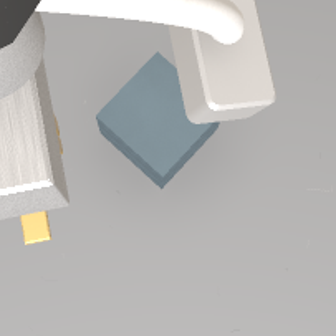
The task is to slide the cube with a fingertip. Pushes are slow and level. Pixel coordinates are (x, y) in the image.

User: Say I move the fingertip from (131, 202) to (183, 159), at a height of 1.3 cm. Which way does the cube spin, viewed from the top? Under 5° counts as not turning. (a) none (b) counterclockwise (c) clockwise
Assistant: b
